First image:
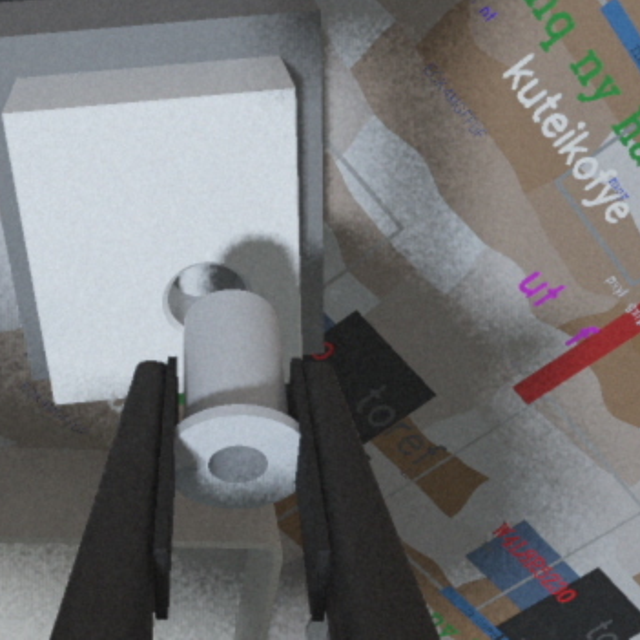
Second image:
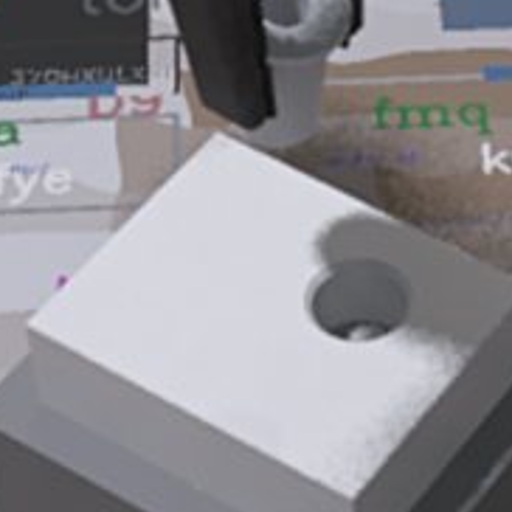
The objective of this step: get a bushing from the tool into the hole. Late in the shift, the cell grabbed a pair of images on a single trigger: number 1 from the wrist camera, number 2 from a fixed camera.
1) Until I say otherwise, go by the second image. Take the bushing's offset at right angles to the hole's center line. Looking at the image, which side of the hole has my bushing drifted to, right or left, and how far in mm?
Left, 13 mm

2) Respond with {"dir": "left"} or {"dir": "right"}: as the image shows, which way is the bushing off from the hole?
{"dir": "left"}

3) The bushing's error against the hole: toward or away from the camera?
Away

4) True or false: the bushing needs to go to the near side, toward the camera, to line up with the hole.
True

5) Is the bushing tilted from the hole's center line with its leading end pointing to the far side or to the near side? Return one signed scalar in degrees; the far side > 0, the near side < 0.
9

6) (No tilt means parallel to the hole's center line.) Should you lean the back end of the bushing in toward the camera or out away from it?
away

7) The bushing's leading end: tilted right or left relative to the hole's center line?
left

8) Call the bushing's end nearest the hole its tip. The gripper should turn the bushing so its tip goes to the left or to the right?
So the tip goes to the right.
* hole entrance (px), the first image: (208, 301)
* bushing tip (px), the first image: (230, 324)
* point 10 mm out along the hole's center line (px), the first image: (211, 327)
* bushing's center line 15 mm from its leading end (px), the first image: (234, 390)
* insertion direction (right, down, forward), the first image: [-0.06, -0.44, 0.89]
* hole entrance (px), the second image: (359, 300)
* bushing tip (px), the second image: (274, 109)
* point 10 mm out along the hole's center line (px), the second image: (357, 264)
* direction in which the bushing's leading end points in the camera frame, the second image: [-0.13, 0.53, 0.84]
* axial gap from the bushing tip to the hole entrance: 37 mm
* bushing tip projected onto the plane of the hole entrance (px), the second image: (284, 249)
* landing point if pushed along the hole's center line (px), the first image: (215, 226)

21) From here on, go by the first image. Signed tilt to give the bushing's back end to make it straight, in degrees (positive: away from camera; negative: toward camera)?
-10°
